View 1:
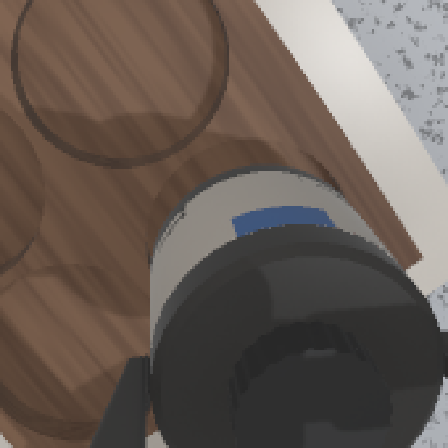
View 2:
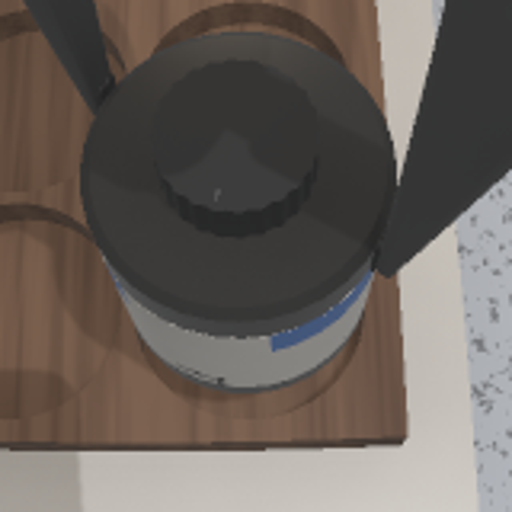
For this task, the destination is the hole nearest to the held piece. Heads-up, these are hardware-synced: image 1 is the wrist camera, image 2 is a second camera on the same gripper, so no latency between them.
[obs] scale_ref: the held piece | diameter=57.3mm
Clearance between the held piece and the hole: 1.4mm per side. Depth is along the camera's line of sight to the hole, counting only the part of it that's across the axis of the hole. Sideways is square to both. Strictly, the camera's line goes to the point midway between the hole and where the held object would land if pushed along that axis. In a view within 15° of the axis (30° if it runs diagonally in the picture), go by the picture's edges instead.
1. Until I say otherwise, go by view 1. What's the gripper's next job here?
It's lined up and straight, so slide it straight in.
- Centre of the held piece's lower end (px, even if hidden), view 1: [260, 270]
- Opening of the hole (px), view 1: [250, 241]
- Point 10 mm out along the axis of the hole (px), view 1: [254, 252]
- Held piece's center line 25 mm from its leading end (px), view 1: [274, 307]
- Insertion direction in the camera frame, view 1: [0.01, -0.23, 0.97]
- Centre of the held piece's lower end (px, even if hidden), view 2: [246, 277]
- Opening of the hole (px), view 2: [248, 305]
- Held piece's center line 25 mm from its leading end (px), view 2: [243, 240]
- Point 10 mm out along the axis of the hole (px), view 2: [247, 294]
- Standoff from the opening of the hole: 24.0 mm
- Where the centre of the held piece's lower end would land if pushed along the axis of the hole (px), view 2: [248, 305]
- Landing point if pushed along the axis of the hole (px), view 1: [250, 241]

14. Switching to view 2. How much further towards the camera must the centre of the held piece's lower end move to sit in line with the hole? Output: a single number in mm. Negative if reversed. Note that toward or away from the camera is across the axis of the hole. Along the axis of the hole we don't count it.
0.0

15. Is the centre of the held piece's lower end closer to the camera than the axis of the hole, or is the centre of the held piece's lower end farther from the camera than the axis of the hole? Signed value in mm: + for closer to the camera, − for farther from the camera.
0.0

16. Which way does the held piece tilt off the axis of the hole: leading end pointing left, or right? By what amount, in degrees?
0°
